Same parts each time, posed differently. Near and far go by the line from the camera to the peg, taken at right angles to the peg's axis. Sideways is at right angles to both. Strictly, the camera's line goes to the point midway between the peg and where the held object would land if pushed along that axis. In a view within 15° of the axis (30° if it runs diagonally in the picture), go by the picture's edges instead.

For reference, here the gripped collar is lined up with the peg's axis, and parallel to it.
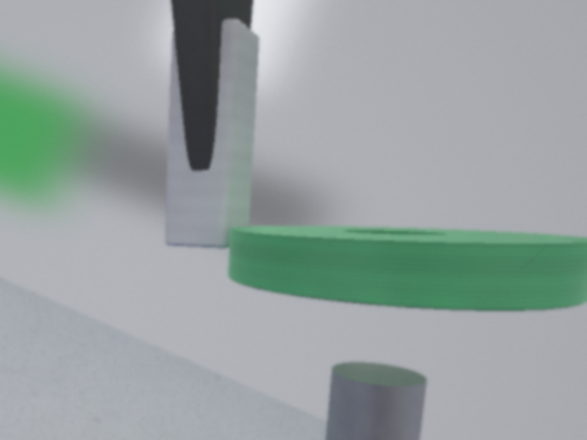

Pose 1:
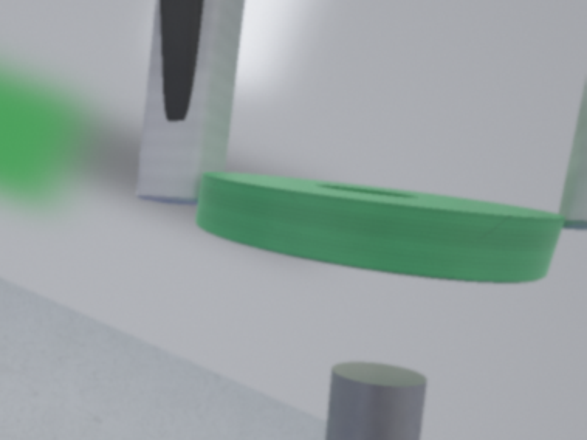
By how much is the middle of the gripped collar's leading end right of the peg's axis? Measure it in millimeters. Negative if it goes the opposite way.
-5

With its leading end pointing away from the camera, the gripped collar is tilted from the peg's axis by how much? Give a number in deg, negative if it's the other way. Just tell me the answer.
4

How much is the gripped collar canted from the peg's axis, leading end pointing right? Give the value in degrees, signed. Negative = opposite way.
-7

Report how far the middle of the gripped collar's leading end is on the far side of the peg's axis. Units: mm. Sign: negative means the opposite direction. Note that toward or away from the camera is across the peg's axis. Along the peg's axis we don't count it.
-2
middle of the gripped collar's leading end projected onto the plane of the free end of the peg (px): x=341, y=372
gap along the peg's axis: 19 mm

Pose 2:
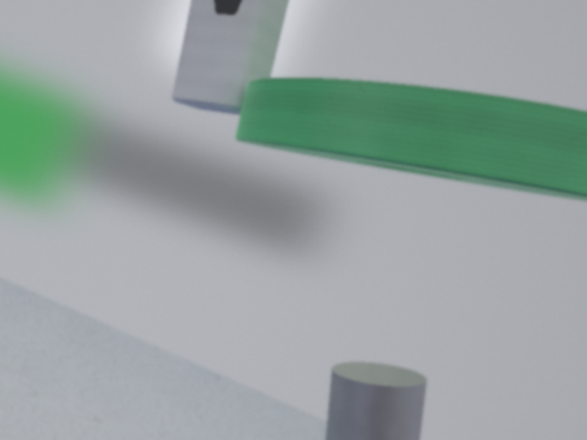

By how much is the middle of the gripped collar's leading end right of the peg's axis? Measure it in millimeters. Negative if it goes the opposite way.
1

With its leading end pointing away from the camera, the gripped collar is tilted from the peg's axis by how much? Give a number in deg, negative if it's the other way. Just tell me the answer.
2

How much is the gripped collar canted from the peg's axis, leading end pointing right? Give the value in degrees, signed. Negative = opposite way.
-11

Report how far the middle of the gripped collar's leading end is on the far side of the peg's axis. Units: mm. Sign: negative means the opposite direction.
-5
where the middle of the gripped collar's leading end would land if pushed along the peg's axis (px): x=383, y=383
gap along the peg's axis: 29 mm

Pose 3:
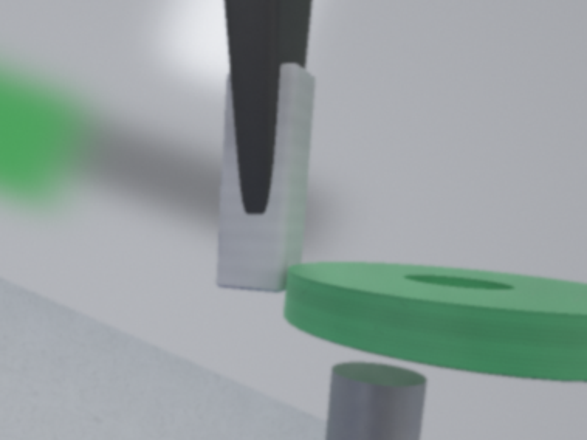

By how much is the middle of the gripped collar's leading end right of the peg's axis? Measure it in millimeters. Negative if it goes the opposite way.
8

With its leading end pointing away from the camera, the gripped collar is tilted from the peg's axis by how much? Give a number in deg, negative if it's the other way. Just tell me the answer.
0

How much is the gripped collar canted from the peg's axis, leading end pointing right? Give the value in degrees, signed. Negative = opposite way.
-2
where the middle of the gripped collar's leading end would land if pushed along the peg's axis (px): x=442, y=379
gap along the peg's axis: 7 mm

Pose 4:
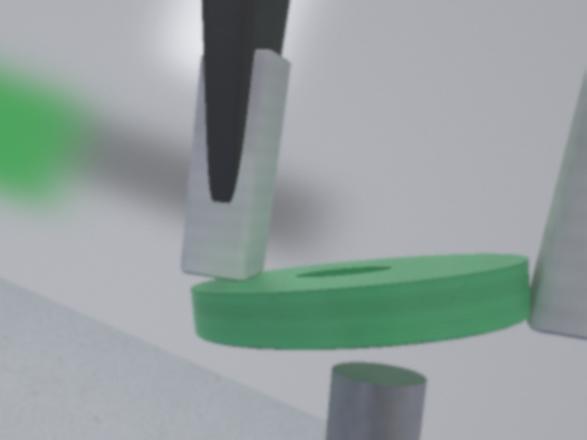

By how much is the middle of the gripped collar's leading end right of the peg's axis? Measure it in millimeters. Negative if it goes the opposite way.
-5

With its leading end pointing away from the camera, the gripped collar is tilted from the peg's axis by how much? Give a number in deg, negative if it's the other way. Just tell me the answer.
-1

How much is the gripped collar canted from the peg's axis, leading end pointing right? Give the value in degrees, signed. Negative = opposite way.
9

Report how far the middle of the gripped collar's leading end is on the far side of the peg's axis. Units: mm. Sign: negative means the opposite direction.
1
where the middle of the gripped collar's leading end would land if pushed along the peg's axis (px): x=341, y=367
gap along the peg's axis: 7 mm

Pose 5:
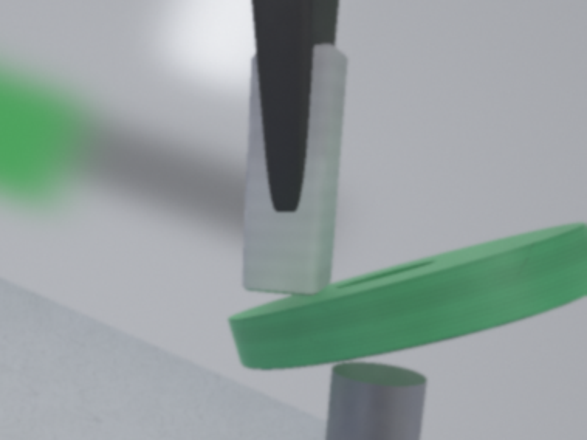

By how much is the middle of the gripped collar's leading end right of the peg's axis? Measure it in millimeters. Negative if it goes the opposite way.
2

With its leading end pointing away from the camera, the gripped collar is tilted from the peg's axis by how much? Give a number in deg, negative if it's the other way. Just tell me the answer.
-3

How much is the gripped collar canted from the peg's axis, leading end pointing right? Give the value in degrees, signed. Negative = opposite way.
21

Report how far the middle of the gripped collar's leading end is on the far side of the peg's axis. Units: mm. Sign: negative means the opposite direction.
-2
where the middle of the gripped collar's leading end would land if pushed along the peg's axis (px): x=393, y=379
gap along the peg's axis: 8 mm

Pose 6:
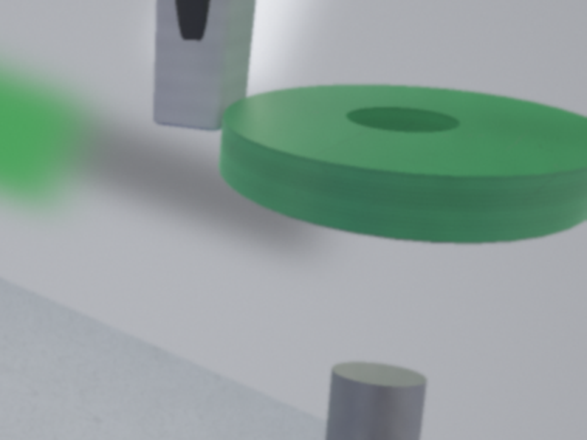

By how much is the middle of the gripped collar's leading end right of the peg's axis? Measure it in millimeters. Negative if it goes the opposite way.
-1

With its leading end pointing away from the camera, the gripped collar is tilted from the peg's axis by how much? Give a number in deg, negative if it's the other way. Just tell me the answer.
20

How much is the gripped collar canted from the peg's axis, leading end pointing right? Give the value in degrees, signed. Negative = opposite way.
-7

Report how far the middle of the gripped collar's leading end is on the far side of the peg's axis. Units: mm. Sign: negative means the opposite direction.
-4
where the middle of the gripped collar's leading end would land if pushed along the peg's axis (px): x=367, y=378
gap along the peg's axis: 28 mm

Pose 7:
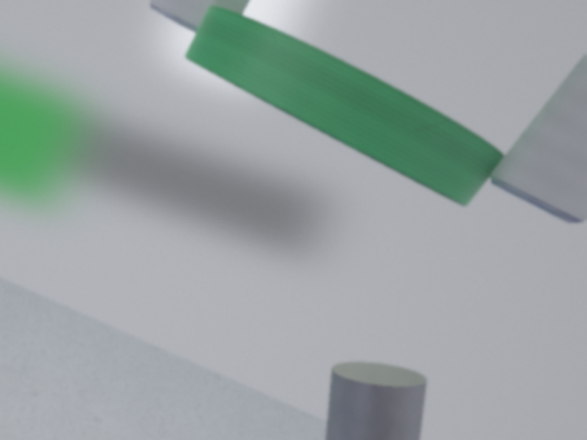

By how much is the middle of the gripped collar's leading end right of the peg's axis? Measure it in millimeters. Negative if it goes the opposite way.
-11

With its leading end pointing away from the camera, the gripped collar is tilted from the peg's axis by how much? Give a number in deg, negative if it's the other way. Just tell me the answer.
5

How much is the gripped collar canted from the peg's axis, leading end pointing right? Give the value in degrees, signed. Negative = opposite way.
-29

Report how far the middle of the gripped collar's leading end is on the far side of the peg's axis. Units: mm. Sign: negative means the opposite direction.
2
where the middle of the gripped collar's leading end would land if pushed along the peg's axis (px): x=300, y=362
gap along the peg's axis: 35 mm
